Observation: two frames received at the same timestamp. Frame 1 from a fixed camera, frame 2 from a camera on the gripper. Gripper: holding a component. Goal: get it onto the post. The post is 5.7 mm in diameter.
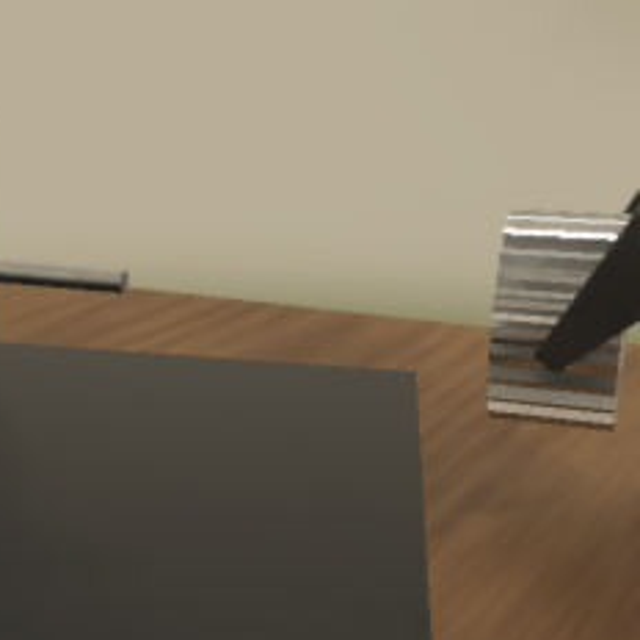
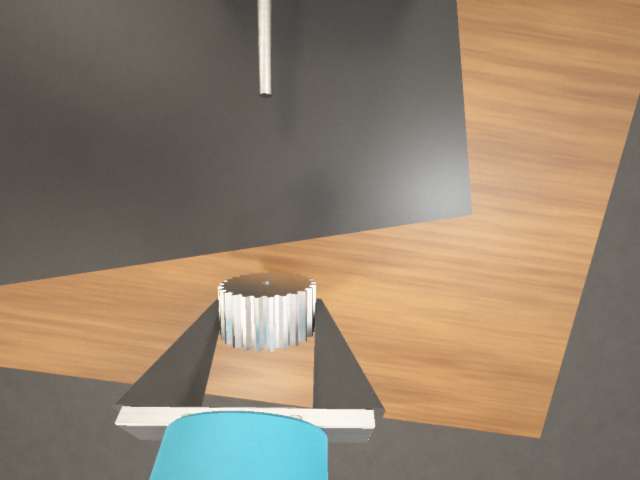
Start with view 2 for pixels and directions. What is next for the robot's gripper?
It's lined up and straight, so slide it straight on.
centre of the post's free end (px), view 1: [124, 281]
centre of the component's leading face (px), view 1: [502, 313]
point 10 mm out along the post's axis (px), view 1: [164, 285]
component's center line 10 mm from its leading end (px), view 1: [554, 317]
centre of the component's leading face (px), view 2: [268, 282]
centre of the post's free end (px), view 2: [265, 95]
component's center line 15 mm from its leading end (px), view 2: [268, 313]
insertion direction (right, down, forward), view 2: [0.01, -0.99, -0.15]
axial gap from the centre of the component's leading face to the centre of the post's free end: 83.2 mm
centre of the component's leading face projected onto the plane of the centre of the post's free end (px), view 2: [265, 95]
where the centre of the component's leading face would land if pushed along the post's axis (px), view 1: [124, 281]
